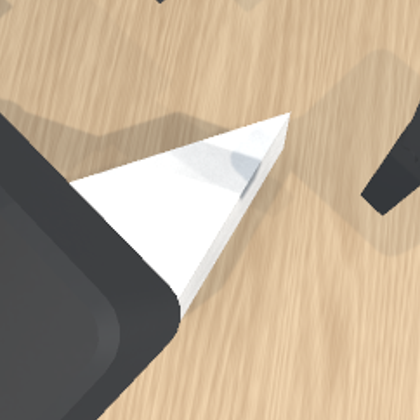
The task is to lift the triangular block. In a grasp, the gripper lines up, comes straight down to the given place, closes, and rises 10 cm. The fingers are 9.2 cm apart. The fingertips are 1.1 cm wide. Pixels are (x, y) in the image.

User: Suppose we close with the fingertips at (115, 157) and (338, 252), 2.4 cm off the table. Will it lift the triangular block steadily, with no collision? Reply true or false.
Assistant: true
